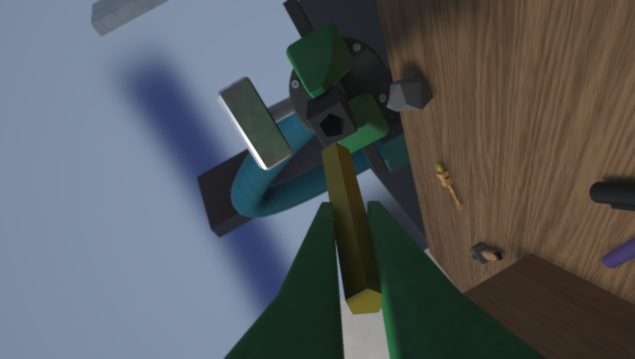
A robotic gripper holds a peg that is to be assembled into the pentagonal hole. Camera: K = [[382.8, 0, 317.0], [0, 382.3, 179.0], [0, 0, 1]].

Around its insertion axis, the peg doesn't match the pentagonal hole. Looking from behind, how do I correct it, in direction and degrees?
Counter-clockwise by 10°
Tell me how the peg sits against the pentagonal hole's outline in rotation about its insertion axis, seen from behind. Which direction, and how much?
Clockwise, 10 degrees
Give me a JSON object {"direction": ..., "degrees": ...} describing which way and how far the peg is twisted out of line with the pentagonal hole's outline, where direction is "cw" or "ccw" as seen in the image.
{"direction": "cw", "degrees": 10}
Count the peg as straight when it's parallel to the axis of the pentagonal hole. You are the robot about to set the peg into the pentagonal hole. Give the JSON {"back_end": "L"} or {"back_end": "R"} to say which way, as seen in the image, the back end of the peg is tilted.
{"back_end": "R"}
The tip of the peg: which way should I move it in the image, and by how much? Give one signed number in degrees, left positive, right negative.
-2°
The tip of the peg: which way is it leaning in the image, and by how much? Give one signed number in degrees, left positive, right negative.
2°
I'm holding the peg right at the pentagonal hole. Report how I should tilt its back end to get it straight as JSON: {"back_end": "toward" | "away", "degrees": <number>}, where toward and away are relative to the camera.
{"back_end": "toward", "degrees": 7}
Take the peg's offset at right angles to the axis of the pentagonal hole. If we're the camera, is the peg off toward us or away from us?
away from us
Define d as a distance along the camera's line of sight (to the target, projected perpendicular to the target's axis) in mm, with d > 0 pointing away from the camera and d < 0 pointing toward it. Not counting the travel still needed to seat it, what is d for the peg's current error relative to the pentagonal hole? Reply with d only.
3.1
